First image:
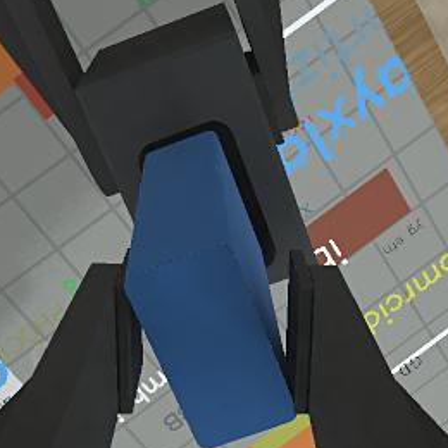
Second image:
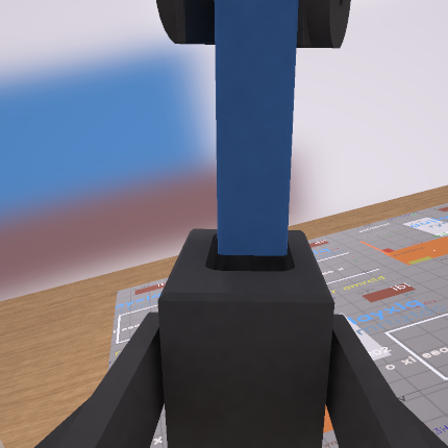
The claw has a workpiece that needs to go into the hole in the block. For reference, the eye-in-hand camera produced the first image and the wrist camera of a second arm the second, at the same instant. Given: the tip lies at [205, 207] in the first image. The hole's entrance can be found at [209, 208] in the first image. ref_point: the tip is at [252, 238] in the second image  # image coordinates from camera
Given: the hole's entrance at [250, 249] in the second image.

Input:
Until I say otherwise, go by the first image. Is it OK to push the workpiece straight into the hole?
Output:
Yes. It's lined up and straight, so push it straight in.
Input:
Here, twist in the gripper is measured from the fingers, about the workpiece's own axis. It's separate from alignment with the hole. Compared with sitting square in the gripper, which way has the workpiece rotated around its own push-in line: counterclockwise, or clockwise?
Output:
It has rotated counterclockwise, by 21 degrees.
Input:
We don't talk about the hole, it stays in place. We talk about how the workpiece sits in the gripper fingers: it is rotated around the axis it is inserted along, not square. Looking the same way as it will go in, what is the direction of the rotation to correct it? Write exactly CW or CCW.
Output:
CW
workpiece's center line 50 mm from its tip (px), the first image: [211, 310]
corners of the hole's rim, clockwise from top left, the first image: [131, 149], [225, 114], [281, 262], [194, 293]
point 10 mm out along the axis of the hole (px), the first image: [210, 224]
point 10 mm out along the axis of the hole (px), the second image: [250, 212]
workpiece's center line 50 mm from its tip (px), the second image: [255, 20]
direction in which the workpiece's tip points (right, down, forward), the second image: [-0.02, 0.92, 0.40]
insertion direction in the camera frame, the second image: [-0.02, 0.92, 0.39]
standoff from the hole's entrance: 3.5 mm
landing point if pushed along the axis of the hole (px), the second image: [251, 251]
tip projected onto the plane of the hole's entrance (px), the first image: [204, 202]
